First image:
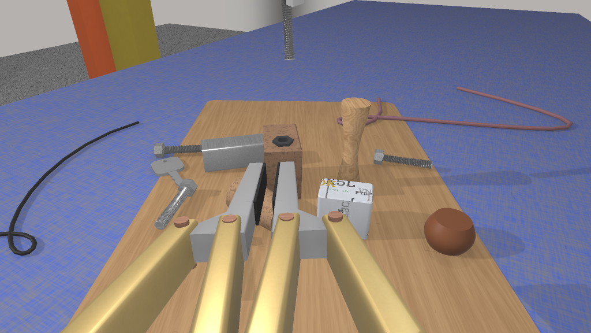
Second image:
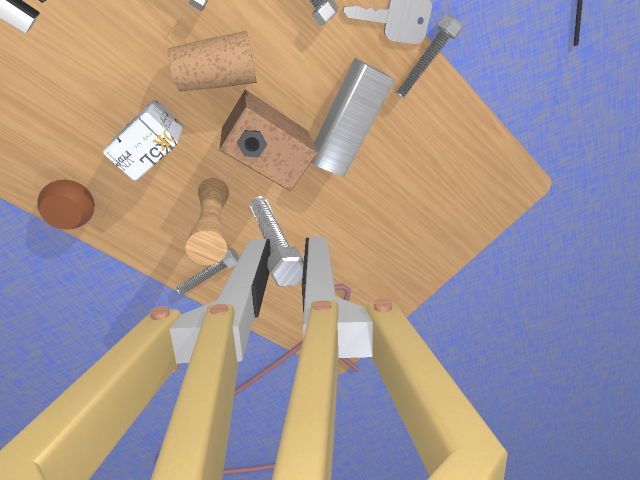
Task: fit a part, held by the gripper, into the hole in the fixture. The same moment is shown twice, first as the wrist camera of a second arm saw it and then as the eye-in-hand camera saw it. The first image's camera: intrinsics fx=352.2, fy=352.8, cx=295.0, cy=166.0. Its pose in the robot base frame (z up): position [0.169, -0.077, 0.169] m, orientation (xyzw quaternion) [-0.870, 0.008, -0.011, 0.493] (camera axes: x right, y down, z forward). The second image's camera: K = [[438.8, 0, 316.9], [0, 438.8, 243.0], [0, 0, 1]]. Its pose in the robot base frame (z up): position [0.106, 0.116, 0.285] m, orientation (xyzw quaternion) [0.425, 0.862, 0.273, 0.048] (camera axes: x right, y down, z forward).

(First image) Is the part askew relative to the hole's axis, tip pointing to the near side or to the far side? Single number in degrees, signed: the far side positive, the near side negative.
-10
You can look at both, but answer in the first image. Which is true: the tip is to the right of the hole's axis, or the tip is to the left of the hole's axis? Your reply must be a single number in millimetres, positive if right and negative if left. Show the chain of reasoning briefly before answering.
Tip at [289, 59], hole at [283, 139]
Gap along the axis ≈ 59.3 mm
Pushed straight in, it lands at [289, 136]
Its miss has a component of 6.6 px right
Scale that way ≈ 1.29 px/mm
Offset = 6.6 / 1.29 = 5.1 mm
Final answer: 5.1
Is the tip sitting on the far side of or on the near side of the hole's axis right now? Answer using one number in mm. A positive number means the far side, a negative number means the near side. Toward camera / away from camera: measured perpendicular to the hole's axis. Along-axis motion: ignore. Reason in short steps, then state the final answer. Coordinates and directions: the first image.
The first image: tip at [289, 59], hole at [283, 139]
The second image: tip at [259, 203], hole at [252, 144]
Let g be the gap along the axis, d the offset away from the first image's camera, and s the offset to the right in the first image
s ≈ 5.1 mm
In the first image it looks 55.6 mm out along the axis: 0.89 g + 0.45 d = 55.6
In the second image it looks 1.2 mm across the axis (right is positive): 0.77 d - 0.64 s = 1.2
Solving: g = 59.5 mm, d = 5.8 mm
Final answer: 5.8
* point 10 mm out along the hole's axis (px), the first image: [282, 127]
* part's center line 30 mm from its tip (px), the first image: [287, 12]
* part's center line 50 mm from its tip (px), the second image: [288, 270]
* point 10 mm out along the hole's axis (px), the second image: [252, 150]
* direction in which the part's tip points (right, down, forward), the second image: [-0.32, -0.54, 0.78]
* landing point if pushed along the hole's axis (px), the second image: [255, 157]
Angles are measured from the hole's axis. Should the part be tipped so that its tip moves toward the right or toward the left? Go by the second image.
Its tip should move toward the right.
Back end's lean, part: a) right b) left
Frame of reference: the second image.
a
